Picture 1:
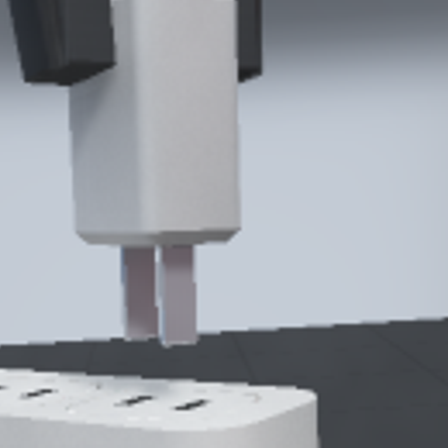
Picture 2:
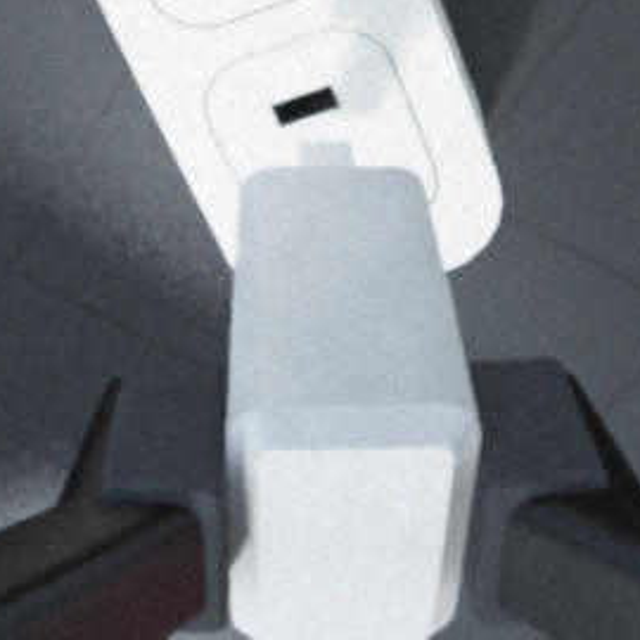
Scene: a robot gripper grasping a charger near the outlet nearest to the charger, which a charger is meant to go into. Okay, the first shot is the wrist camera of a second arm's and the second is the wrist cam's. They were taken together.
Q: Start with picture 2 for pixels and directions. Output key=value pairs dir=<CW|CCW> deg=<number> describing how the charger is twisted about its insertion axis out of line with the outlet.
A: dir=CW deg=22

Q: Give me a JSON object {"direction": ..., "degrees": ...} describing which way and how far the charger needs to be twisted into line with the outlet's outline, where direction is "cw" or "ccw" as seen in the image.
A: {"direction": "ccw", "degrees": 22}

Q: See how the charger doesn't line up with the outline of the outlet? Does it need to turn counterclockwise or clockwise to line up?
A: counterclockwise

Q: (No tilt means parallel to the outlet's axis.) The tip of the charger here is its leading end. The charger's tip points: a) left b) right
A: a
